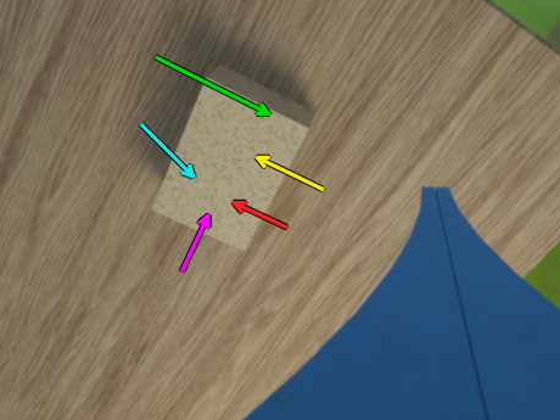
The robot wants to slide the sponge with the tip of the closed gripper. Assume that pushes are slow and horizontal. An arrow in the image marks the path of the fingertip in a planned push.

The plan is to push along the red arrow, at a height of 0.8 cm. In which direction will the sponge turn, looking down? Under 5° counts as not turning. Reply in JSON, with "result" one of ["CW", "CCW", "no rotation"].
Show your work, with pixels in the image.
The push goes from (286, 226) to (234, 202).
In the image, it goes mostly left.
The center of mass is at (233, 161). Projected to the push's height, it's at (235, 157).
The push's line passes below the center of mass.
Pushing left, below the center of mass, turns it clockwise.
Answer: {"result": "CW"}
